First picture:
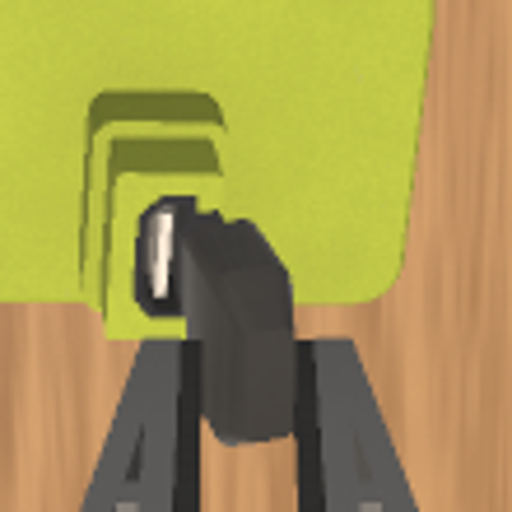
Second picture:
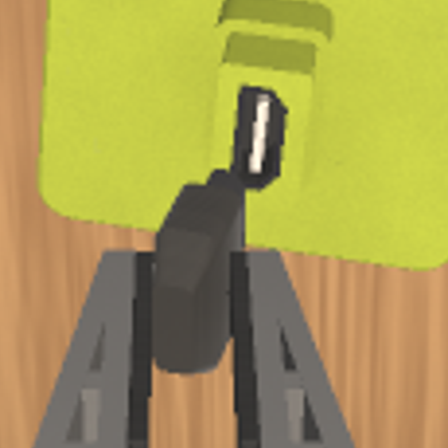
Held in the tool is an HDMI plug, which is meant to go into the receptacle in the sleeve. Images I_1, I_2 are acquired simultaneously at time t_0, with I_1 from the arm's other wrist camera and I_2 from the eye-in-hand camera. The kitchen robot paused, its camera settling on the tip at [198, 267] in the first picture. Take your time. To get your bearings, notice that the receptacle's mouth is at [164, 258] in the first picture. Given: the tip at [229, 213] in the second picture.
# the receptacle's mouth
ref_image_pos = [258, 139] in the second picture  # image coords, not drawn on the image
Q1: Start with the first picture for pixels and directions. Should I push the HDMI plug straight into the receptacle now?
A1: No. Swing the HDMI plug's back end 9° left, pivoting on its tip. Twist it 5° clockwise, as seen from its back end. Move the HDMI plug 4 mm left and 4 mm farther from the camera. Then slide it straight in.
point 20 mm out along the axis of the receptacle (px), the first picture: [182, 347]
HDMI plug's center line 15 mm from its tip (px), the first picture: [237, 331]
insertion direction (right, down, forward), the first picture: [-0.13, -0.34, 0.93]
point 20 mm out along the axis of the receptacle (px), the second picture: [244, 216]
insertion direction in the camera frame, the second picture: [0.13, -0.38, 0.92]
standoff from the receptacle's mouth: 12 mm
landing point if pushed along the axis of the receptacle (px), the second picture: [238, 169]
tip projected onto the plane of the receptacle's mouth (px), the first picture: [186, 219]

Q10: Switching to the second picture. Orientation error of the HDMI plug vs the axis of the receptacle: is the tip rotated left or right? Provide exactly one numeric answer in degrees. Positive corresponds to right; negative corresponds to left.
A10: 9

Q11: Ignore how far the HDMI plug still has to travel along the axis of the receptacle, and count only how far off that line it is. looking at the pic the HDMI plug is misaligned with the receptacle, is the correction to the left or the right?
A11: to the right
